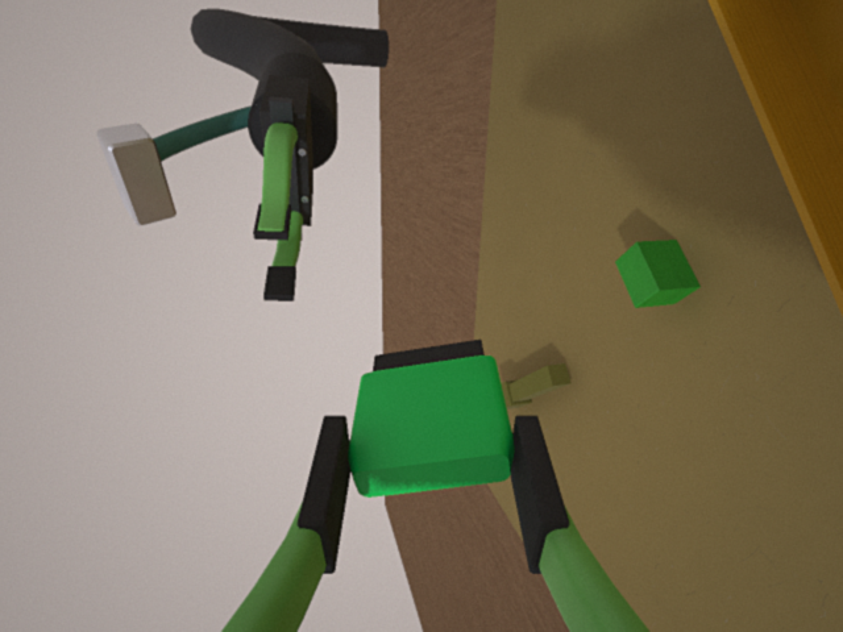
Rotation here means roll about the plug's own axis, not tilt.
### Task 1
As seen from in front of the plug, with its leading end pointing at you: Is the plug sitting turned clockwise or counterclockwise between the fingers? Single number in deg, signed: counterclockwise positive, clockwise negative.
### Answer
-11
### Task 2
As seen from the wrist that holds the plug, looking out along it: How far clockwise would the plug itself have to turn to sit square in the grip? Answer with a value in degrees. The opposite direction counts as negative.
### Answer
11
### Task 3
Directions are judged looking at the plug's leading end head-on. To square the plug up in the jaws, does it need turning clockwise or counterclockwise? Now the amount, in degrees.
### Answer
counterclockwise, 11°
